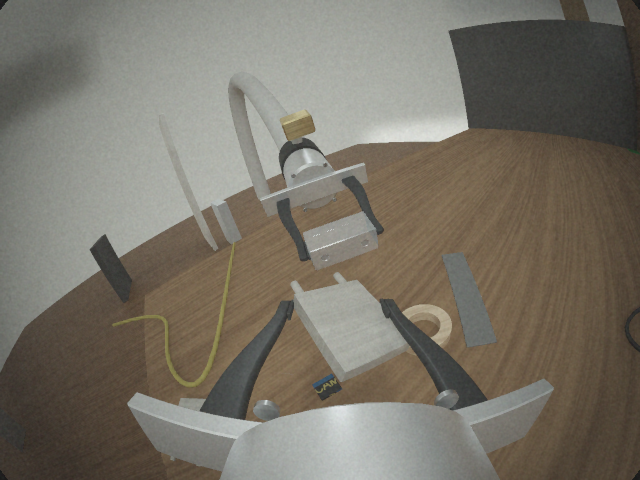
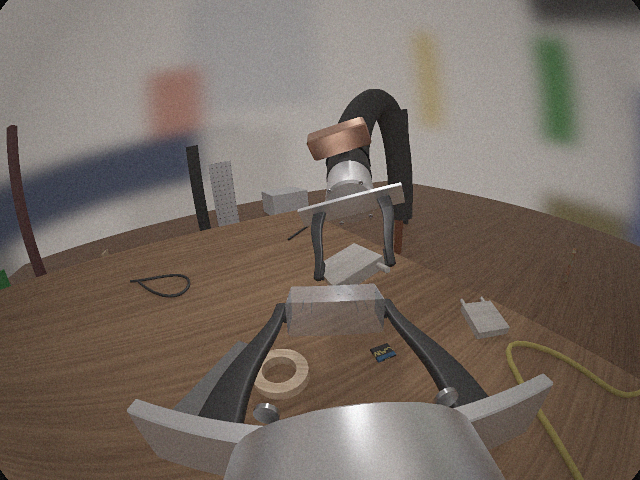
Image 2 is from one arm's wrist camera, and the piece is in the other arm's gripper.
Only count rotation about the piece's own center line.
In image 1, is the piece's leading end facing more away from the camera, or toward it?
Away
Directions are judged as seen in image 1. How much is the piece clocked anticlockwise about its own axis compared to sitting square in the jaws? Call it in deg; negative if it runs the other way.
-10
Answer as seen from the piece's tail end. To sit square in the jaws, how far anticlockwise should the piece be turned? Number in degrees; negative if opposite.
10
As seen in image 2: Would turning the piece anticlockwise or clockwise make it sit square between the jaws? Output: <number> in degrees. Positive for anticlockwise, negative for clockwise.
-10
